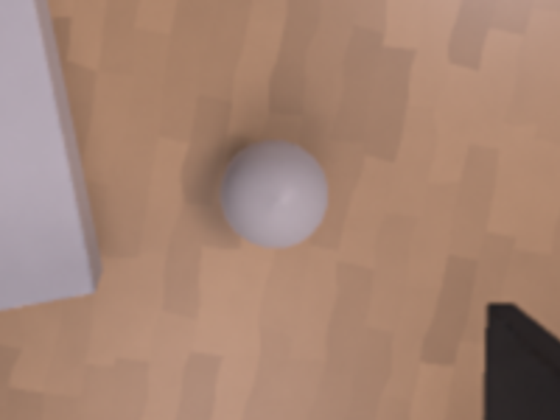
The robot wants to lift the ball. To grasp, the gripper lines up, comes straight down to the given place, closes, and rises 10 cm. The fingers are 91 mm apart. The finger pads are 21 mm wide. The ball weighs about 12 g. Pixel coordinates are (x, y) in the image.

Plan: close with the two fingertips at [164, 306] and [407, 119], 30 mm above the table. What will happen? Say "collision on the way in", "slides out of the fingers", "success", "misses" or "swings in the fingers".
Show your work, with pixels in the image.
Way in: clear.
The fingers overlap it by 3 mm from their tips.
They meet a corner or a slope.
That's too steep for friction to hold.
Answer: slides out of the fingers
